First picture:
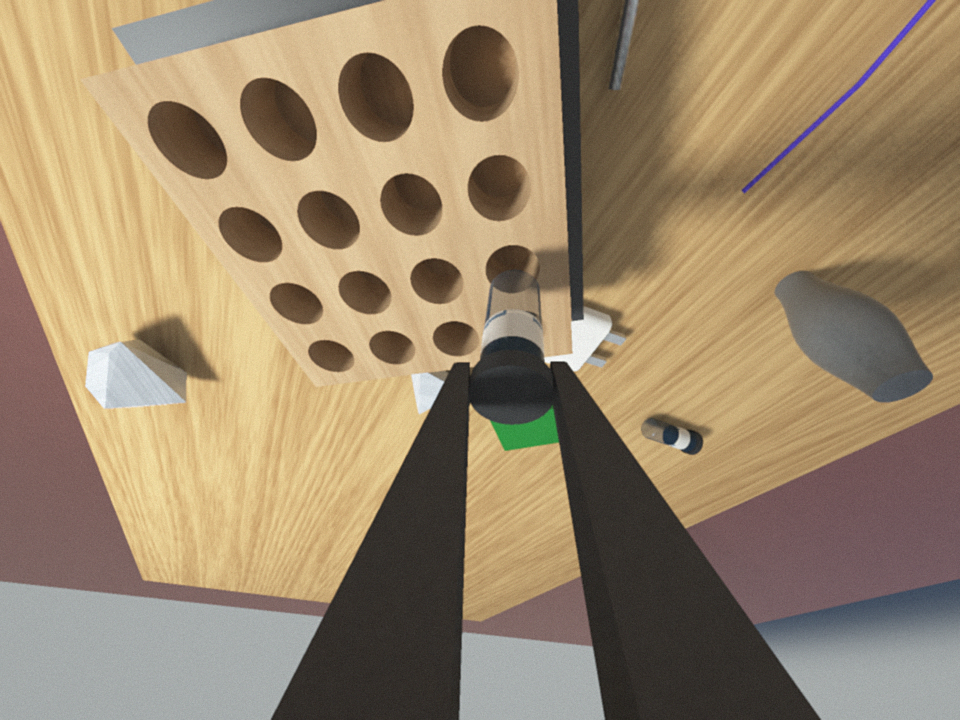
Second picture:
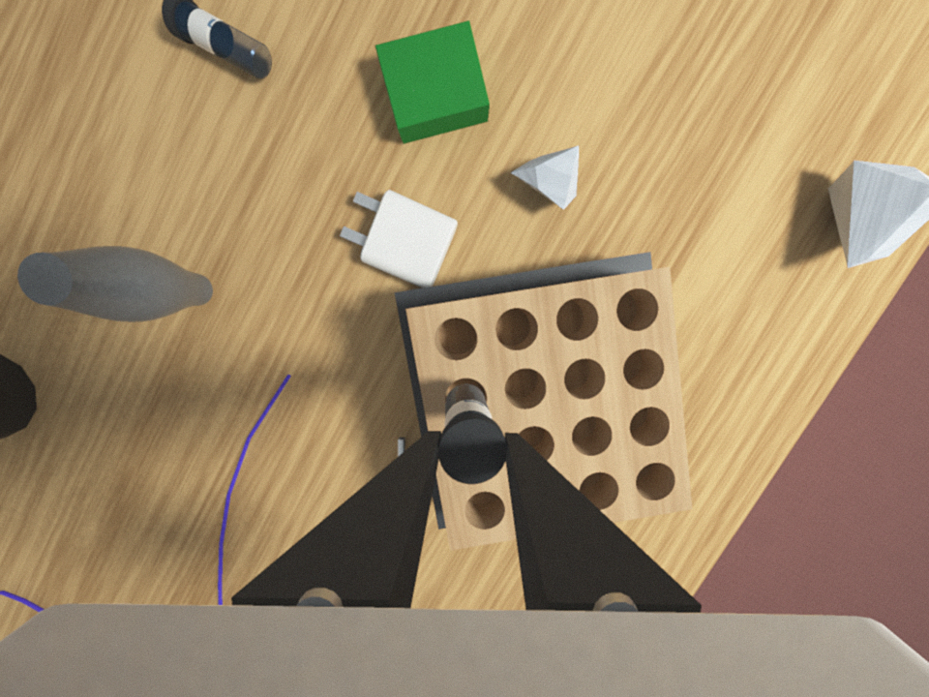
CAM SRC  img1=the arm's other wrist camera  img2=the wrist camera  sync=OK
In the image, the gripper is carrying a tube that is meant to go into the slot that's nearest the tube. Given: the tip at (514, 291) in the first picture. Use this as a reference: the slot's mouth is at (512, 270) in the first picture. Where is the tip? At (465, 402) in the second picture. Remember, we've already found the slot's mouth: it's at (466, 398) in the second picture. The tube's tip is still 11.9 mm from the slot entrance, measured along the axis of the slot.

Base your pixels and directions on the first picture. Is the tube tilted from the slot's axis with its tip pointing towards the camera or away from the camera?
away
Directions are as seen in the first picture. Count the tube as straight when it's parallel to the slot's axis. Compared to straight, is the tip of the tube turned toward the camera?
No
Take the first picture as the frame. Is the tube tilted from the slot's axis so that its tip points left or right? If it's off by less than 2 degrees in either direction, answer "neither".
right
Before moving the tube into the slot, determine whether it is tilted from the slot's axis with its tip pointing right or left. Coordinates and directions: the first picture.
right
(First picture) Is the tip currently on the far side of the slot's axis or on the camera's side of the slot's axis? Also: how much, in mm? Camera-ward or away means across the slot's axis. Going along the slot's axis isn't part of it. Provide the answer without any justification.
far side, 1.3 mm
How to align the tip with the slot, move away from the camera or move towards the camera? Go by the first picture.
towards
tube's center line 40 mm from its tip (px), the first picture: (511, 370)
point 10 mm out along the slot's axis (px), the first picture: (513, 285)
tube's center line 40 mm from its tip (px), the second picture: (471, 439)
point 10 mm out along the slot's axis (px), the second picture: (466, 404)
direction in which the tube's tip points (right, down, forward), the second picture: [-0.09, -0.16, 0.98]
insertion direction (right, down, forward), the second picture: [-0.03, -0.12, 0.99]
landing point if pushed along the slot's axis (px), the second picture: (465, 396)
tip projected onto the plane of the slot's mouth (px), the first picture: (513, 273)
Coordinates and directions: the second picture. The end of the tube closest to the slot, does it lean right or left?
It leans left.
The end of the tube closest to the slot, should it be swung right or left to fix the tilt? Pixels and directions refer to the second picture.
It should be swung right.
